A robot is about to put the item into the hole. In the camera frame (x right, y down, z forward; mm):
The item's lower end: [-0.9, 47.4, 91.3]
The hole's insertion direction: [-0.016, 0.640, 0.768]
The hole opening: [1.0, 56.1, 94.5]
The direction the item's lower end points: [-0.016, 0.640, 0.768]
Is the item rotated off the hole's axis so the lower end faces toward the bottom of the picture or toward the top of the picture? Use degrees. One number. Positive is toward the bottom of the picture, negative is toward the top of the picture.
0.0
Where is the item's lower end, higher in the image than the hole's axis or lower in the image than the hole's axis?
higher
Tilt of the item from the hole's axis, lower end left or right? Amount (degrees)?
0.0°
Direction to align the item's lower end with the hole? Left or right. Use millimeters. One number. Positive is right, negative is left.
2.0
